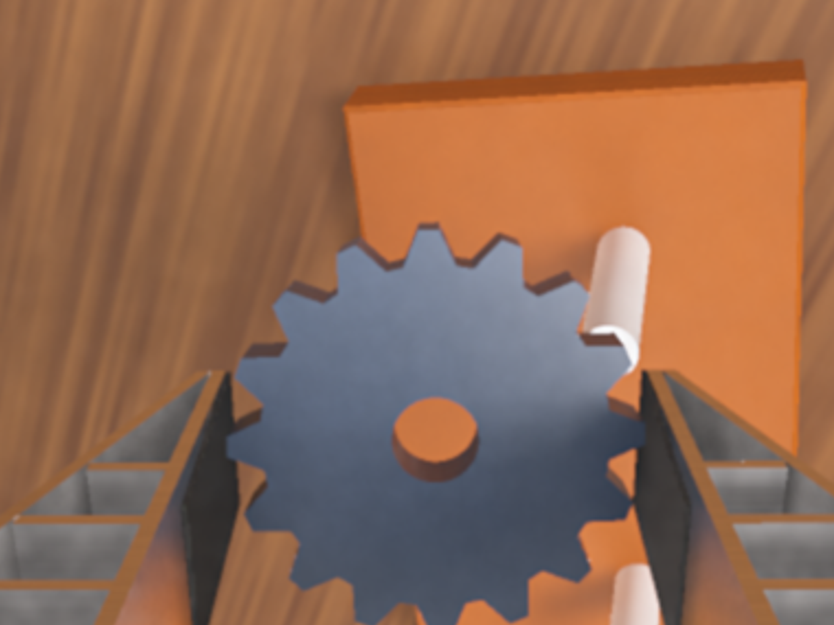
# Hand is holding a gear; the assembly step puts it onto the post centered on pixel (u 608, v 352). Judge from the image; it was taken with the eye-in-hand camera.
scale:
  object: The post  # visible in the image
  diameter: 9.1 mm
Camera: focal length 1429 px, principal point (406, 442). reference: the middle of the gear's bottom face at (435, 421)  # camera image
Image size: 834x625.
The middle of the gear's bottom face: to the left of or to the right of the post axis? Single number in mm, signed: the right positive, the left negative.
-20
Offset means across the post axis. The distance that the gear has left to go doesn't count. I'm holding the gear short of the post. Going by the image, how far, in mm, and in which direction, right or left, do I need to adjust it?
20 mm, right
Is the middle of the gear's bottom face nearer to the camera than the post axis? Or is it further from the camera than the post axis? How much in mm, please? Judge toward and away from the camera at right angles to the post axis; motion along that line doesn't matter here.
19 mm nearer
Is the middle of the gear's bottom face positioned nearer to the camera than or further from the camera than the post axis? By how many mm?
19 mm nearer
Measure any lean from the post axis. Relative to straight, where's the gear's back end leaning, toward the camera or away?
It's leaning toward the camera.
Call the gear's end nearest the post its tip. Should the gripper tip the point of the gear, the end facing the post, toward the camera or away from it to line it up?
Toward the camera
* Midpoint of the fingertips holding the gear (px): (435, 438)
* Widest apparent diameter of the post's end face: 59 px
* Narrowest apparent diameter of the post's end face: 51 px
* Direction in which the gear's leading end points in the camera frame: [0.02, -0.24, 0.97]
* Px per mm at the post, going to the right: 6.5
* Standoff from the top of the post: 60 mm
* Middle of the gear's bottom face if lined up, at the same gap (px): (573, 588)
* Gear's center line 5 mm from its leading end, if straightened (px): (427, 444)
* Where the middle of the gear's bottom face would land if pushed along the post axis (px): (504, 215)
